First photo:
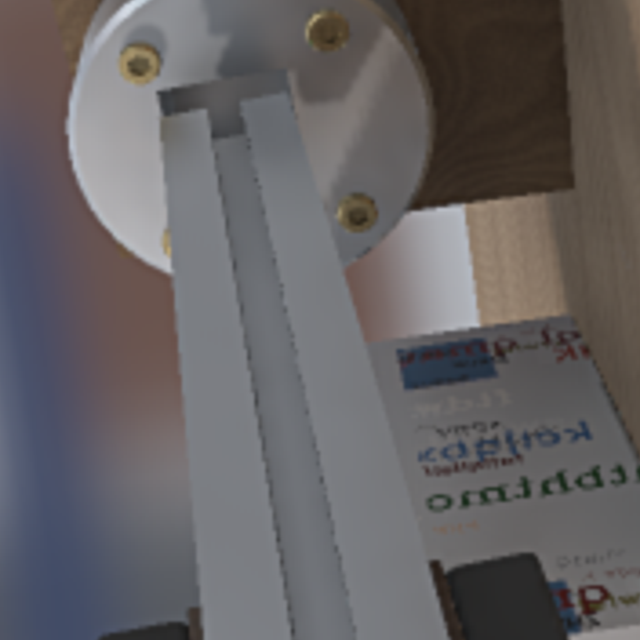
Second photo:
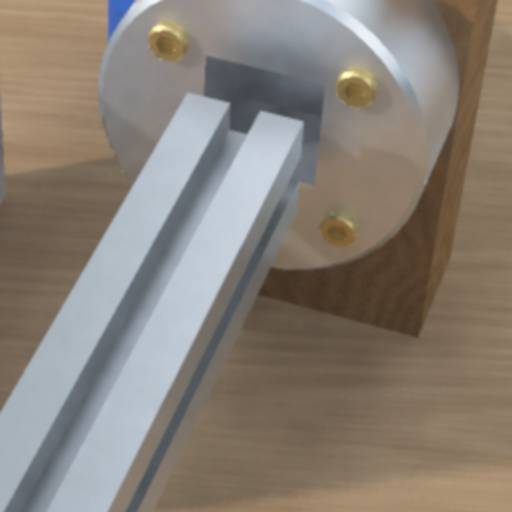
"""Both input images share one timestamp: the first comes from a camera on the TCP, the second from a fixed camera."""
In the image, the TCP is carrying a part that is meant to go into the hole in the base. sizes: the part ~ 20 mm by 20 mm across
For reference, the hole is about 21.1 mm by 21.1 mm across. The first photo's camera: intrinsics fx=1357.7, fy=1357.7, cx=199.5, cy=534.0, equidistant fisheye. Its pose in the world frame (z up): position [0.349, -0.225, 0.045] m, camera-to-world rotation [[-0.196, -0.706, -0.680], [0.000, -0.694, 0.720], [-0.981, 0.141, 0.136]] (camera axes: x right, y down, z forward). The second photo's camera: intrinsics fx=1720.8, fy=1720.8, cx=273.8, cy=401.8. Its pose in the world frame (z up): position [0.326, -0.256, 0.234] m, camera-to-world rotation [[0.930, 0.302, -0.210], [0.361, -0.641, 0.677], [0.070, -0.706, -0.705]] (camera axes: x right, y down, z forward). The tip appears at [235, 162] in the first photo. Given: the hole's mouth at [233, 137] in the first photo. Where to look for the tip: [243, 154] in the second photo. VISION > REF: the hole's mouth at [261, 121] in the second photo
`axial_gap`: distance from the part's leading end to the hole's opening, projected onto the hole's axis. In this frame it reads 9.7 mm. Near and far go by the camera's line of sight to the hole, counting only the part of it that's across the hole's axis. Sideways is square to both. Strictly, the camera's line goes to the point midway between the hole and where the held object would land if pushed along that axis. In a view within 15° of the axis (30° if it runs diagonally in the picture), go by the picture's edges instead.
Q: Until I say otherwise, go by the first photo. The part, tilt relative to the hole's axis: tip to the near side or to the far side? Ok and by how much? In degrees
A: far side, 1°
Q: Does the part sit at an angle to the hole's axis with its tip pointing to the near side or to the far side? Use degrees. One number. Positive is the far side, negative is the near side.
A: 1
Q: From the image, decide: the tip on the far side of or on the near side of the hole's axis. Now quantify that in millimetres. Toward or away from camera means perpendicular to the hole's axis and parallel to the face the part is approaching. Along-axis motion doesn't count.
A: 0 mm
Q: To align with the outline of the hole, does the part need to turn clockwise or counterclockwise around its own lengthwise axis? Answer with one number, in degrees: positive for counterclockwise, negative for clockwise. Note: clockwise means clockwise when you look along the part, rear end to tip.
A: 0
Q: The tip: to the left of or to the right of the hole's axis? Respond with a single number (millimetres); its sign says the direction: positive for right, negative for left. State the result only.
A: 0
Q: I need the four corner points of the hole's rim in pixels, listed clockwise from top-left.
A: [156, 90], [286, 68], [307, 184], [182, 204]
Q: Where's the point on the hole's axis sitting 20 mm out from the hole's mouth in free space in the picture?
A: [234, 191]
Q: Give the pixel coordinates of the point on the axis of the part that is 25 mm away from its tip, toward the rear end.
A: [249, 235]
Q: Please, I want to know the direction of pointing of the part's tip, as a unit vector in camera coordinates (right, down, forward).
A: [-0.06, -0.64, 0.76]
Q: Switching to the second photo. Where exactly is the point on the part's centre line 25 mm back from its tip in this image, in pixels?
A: [191, 251]
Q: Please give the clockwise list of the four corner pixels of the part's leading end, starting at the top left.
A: [187, 92], [303, 121], [296, 213], [186, 184]
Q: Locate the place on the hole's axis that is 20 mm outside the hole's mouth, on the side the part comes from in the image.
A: [222, 188]
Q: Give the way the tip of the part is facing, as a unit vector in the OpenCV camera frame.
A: [0.31, -0.70, 0.64]
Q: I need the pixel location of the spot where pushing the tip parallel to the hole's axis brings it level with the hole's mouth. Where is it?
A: [261, 122]
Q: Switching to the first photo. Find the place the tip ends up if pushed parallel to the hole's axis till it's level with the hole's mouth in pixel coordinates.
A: [234, 137]
